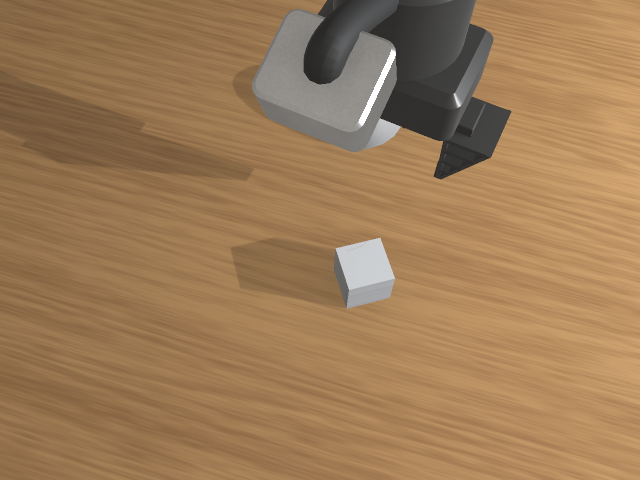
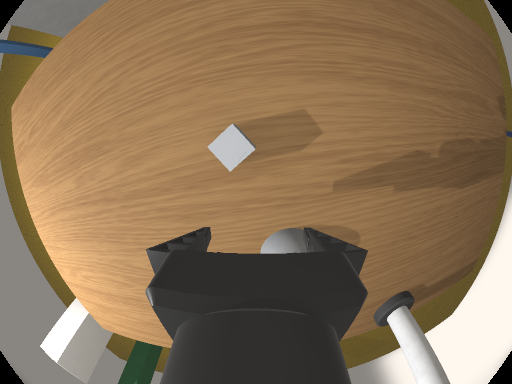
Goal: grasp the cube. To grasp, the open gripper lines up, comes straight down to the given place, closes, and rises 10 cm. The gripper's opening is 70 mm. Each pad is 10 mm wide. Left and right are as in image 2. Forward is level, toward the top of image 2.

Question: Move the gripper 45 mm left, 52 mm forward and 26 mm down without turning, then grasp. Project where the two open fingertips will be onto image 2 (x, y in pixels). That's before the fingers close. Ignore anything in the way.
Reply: (163, 160) and (244, 158)

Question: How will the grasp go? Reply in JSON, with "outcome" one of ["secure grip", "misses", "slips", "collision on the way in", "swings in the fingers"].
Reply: {"outcome": "collision on the way in"}
